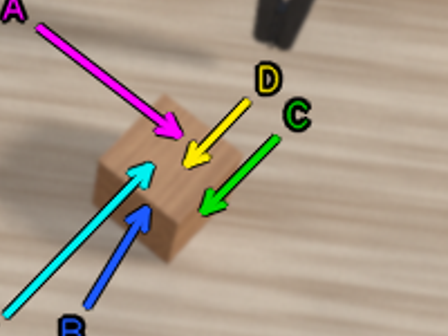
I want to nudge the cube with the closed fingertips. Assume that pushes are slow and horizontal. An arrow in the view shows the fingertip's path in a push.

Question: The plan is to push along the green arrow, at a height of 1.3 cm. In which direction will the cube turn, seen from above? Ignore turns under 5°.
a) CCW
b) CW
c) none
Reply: b
